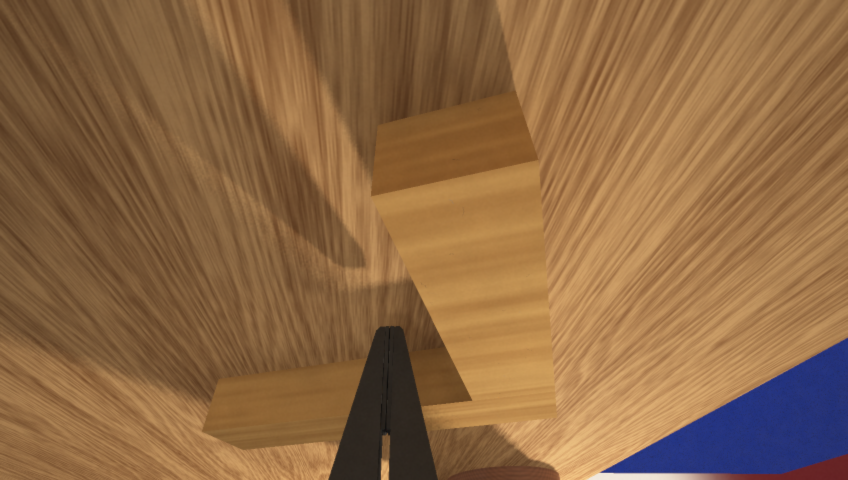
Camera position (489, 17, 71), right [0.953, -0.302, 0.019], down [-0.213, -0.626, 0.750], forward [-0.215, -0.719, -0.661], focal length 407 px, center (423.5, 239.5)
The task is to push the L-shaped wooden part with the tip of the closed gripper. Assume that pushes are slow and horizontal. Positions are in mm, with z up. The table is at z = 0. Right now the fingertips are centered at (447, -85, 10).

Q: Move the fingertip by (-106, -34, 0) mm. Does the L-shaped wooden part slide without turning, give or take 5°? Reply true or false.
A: true

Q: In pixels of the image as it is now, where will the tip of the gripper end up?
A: (181, 409)
